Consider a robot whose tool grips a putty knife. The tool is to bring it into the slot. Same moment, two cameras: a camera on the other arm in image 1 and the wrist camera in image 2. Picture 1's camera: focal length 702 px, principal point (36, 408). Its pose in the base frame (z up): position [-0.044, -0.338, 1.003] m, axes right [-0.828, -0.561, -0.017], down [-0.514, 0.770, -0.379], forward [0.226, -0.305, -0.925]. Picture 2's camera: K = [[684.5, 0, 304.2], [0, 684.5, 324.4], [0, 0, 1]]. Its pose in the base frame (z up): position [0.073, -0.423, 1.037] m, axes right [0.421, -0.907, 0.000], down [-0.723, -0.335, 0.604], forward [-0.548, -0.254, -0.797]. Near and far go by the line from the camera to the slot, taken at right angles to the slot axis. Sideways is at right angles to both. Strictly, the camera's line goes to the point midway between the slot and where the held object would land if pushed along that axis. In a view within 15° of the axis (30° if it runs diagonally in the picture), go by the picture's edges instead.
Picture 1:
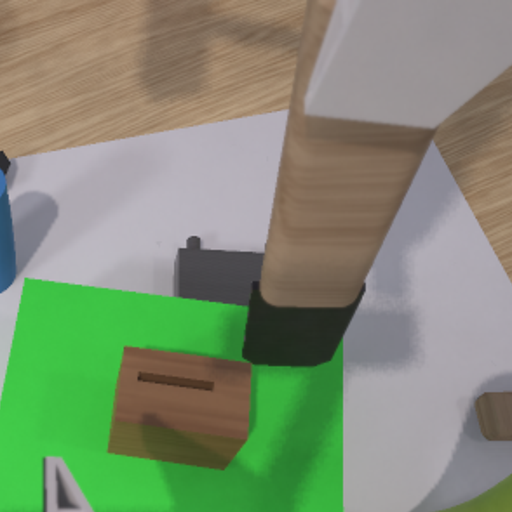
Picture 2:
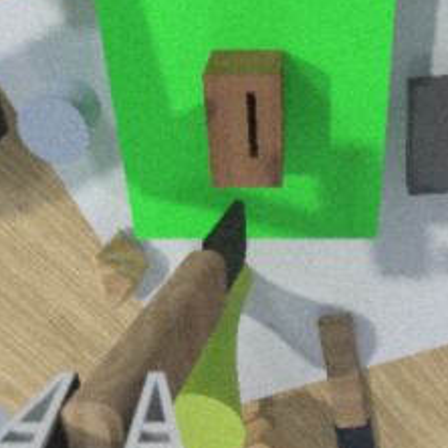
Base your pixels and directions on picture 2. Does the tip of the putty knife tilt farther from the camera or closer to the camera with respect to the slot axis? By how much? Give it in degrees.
9° farther
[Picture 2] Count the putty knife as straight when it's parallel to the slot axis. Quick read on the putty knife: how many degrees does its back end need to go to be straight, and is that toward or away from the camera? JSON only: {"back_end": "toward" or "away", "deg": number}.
{"back_end": "away", "deg": 9}
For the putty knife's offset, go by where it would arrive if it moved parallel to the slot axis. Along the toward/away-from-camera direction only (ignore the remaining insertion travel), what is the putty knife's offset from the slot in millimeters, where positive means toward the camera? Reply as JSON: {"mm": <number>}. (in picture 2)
{"mm": -28.2}
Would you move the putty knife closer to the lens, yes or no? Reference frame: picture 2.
Yes
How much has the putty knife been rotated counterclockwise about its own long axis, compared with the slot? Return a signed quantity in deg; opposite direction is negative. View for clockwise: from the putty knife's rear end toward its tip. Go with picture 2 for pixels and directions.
1
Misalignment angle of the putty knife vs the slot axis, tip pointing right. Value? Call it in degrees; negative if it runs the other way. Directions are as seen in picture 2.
9
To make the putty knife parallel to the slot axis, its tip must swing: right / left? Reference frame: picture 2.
left
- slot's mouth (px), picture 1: (175, 381)
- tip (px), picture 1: (282, 364)
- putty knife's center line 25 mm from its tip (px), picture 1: (292, 333)
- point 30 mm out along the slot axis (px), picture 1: (192, 340)
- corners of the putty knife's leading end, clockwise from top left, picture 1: (254, 361), (311, 363), (311, 367), (254, 365)
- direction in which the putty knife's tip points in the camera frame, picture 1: [0.22, 0.28, 0.93]
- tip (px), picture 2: (244, 226)
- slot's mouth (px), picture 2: (252, 126)
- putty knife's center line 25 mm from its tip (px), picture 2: (229, 248)
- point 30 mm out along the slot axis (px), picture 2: (247, 158)
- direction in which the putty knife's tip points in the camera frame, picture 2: [0.13, -0.44, 0.89]
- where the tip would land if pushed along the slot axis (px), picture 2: (249, 193)
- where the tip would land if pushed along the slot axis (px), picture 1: (258, 399)
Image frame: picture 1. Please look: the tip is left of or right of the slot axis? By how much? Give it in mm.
27.1 mm right
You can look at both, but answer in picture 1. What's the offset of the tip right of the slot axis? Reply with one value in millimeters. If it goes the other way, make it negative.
27.1
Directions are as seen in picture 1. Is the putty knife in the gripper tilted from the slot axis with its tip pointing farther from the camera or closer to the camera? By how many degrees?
11° farther
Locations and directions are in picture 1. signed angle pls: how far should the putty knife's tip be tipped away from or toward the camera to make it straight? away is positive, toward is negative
-11°
